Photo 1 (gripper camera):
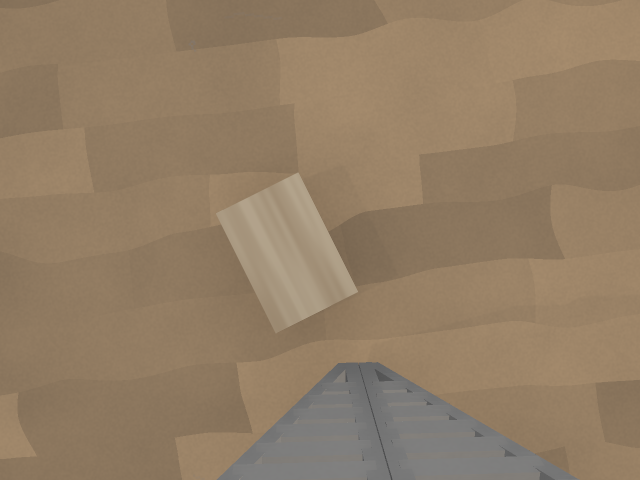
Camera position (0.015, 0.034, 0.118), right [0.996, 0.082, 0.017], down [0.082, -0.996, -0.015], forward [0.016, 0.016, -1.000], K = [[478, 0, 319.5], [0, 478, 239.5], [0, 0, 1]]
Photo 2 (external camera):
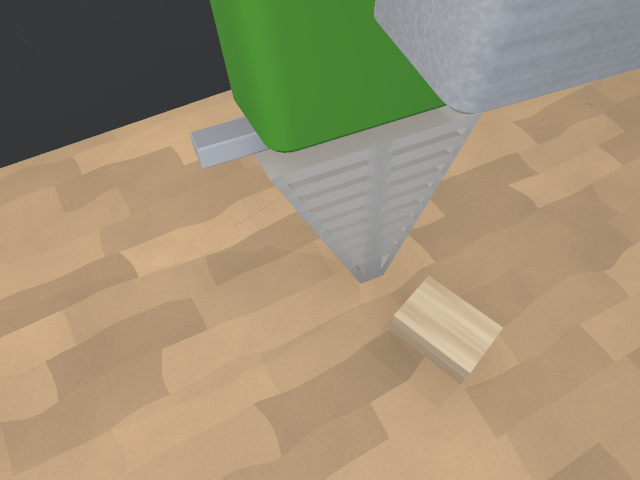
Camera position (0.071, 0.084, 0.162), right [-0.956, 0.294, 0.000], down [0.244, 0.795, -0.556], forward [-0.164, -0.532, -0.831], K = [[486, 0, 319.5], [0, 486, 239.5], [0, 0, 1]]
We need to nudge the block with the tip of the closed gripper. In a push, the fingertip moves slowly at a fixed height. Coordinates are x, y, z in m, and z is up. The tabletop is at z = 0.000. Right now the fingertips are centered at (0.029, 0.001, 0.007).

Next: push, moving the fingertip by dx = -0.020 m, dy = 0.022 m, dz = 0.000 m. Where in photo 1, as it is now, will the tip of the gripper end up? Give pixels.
(281, 288)

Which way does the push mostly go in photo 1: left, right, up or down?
up

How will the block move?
It slides, and turns clockwise by about 25° (seen from above).
